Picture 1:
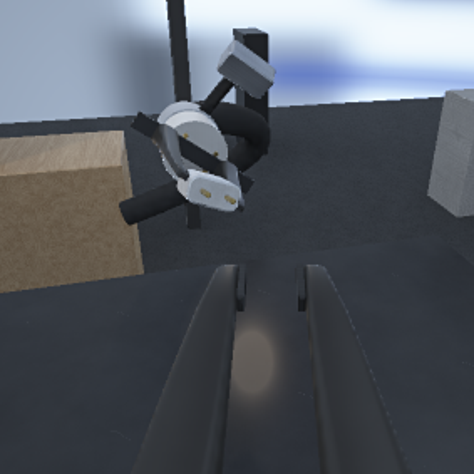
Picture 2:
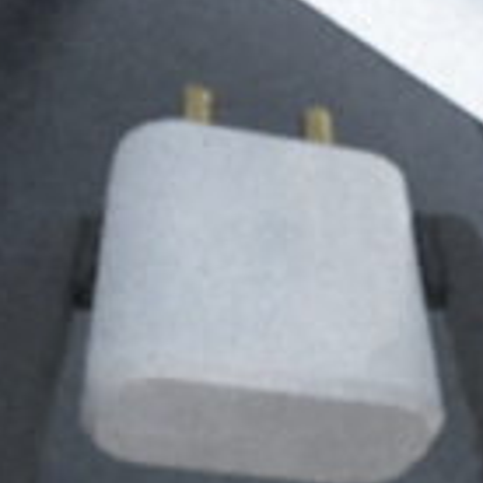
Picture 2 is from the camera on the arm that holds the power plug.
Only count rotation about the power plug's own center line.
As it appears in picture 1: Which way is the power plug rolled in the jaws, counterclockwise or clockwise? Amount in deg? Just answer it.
Counterclockwise, 14 deg
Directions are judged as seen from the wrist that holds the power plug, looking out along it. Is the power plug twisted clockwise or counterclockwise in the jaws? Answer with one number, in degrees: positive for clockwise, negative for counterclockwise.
14
